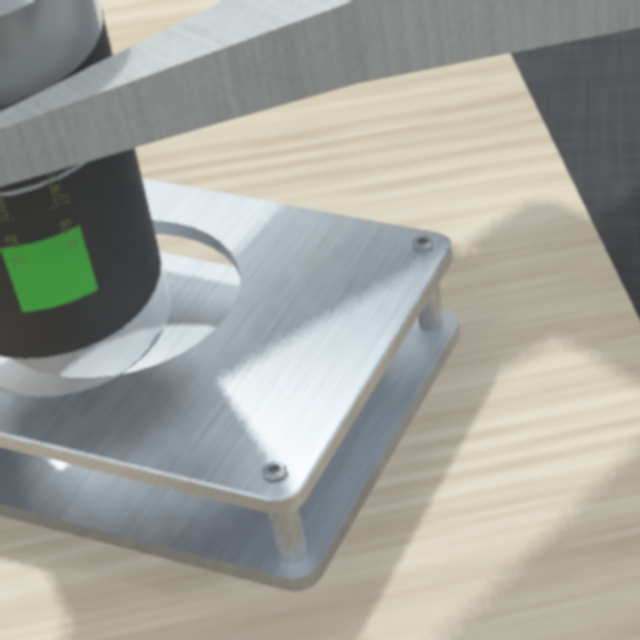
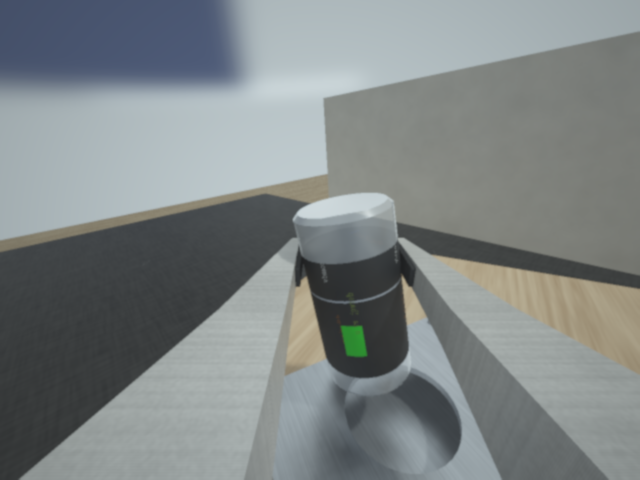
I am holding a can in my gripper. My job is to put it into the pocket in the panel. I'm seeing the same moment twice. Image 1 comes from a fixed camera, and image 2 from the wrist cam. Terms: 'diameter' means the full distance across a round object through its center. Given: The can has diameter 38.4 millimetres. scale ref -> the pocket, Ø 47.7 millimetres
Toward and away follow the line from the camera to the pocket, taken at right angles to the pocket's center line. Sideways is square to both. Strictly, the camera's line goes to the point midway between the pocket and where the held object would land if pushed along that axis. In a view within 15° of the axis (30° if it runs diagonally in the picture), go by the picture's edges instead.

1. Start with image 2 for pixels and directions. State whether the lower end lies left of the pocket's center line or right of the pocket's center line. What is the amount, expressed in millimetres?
14.3 mm left
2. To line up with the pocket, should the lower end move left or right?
Right
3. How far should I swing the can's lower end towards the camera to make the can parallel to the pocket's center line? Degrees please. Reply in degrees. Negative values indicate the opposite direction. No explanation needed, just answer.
-0.8
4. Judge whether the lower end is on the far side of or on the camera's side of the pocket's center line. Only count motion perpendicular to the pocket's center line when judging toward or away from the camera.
Far side
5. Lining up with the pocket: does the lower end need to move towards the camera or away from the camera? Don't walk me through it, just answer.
Towards
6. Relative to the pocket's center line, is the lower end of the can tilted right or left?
Right
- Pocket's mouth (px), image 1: (115, 293)
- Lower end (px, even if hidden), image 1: (63, 321)
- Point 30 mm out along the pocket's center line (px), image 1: (77, 163)
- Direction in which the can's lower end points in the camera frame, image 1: [-0.02, 0.64, 0.77]
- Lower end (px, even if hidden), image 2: (368, 363)
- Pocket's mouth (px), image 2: (400, 408)
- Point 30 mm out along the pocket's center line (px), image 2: (403, 355)
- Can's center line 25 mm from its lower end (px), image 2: (361, 319)
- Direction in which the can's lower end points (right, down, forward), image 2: [0.19, 0.93, 0.32]
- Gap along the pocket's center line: 9.3 mm
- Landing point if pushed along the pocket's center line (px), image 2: (368, 377)
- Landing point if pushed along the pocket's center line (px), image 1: (76, 360)
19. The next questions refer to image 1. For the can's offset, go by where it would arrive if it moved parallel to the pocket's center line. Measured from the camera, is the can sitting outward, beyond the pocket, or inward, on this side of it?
Inward
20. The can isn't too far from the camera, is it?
No, it isn't.
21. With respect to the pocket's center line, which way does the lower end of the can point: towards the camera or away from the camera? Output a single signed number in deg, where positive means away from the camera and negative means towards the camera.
7.7
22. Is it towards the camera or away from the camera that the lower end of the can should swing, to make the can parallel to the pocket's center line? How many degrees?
7.7° towards
